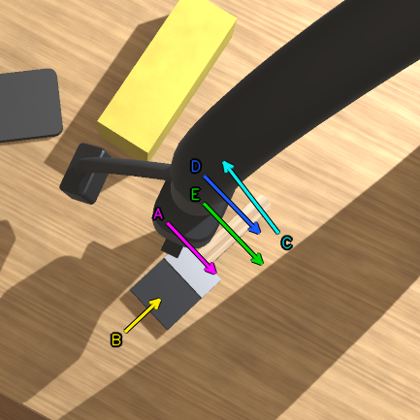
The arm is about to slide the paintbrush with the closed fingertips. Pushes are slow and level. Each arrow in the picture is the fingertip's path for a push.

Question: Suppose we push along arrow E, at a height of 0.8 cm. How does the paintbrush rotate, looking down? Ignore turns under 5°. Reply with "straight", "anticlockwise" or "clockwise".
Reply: clockwise
